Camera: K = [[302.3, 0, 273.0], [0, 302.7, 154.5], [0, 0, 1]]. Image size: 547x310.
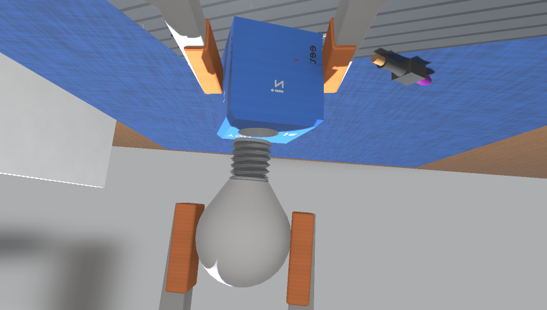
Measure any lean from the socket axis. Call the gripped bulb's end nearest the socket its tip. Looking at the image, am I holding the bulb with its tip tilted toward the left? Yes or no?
No

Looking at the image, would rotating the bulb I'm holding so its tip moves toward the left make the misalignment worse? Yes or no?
No

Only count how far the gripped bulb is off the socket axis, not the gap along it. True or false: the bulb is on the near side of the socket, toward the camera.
True

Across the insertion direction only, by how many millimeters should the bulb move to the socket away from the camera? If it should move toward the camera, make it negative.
+6.6 mm

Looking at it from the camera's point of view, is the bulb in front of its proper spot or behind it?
front

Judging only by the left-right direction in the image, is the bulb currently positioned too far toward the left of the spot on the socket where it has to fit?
Yes
